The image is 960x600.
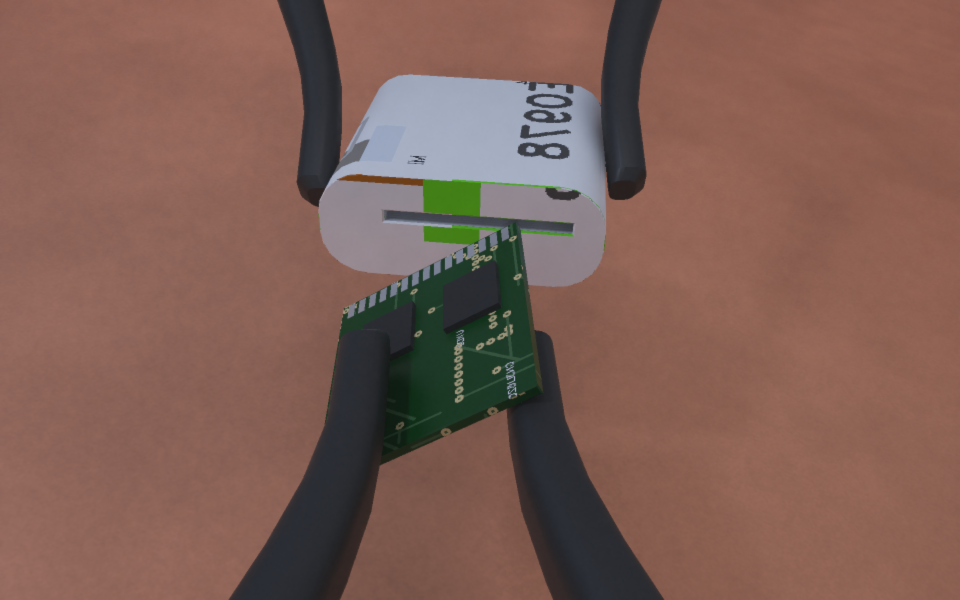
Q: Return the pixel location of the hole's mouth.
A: (477, 222)
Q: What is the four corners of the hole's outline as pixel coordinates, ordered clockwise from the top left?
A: (383, 210), (573, 224), (572, 234), (383, 221)
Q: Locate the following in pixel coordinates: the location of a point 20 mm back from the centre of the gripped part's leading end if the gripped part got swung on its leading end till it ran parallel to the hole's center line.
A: (408, 344)
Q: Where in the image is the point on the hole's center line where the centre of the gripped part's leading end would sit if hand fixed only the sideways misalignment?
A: (468, 262)
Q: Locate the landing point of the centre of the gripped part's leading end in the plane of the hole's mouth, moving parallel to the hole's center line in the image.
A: (441, 229)
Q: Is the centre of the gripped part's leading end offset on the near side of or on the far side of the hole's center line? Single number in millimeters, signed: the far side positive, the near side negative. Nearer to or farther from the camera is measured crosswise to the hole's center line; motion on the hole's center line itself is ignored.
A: +3.1
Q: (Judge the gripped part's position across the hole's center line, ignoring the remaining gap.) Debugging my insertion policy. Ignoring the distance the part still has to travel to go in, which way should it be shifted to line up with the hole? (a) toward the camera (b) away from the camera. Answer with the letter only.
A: a
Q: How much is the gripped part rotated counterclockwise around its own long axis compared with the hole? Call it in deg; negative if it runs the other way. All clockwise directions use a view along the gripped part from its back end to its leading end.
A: +31
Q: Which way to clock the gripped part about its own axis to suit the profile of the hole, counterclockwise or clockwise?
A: Clockwise
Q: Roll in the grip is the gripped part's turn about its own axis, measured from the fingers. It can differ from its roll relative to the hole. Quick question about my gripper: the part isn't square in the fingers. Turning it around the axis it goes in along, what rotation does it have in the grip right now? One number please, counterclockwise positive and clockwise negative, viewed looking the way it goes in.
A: 31°
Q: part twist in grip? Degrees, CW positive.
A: -31°
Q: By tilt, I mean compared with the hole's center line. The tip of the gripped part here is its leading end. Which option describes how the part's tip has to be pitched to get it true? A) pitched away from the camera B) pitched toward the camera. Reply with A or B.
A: B
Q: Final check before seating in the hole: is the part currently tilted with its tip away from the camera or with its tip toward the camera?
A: It is tilted with its tip 2° away from the camera.
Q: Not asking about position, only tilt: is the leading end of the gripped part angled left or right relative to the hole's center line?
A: Left
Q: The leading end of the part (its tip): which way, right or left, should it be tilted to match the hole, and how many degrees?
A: Right, 8°
